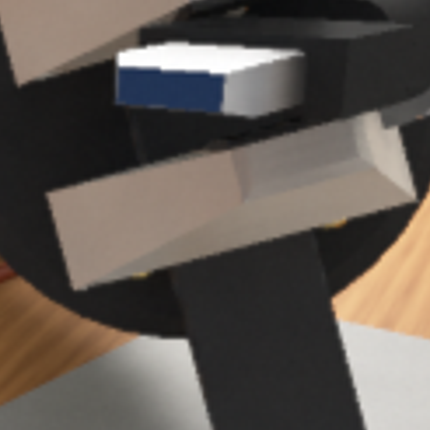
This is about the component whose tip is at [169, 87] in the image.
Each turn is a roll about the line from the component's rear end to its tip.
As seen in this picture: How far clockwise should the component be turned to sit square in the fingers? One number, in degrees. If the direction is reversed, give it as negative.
-21
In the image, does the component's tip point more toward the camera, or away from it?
Toward
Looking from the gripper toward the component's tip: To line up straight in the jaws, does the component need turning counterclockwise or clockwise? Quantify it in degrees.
Clockwise, 21 deg
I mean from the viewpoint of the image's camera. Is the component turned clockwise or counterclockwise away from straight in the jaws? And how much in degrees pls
Clockwise, 21 deg
